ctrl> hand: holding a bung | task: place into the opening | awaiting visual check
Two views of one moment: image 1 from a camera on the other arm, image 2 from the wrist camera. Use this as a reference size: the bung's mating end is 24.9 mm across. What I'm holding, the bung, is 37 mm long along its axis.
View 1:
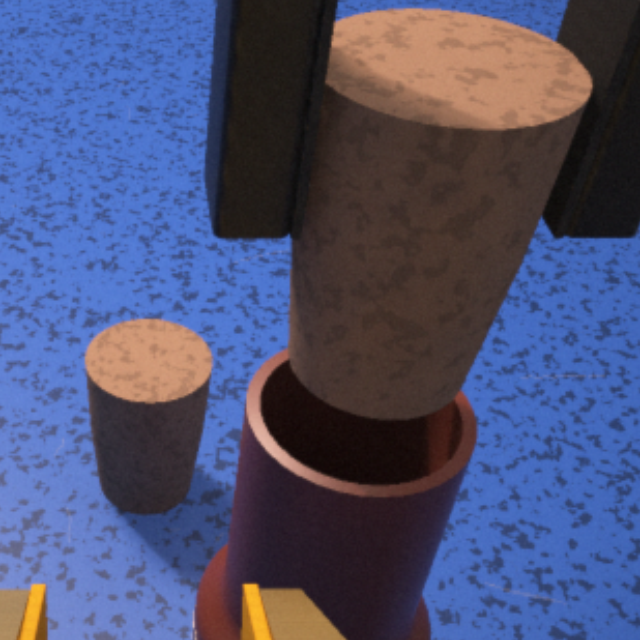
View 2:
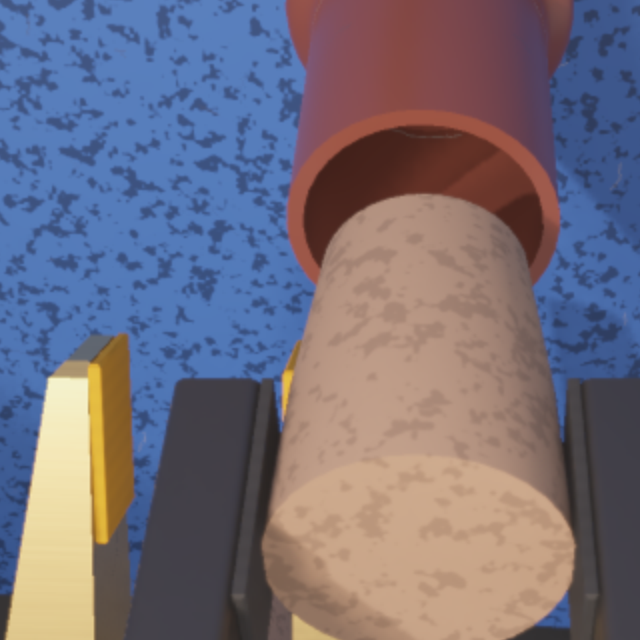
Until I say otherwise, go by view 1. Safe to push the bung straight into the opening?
Yes. It's lined up and straight, so guide it straight in.
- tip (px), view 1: (375, 359)
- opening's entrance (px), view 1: (360, 410)
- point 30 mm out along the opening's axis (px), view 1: (408, 207)
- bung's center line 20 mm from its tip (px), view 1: (409, 218)
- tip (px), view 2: (425, 278)
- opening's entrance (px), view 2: (423, 227)
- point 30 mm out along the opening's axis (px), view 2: (417, 427)
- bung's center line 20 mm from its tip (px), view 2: (422, 416)
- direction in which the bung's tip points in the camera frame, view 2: [0.00, -0.71, 0.70]
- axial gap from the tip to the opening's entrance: 8.6 mm
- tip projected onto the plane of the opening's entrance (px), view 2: (426, 226)
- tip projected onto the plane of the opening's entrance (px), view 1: (363, 410)
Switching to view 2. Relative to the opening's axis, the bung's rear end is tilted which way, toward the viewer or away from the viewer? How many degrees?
0 degrees
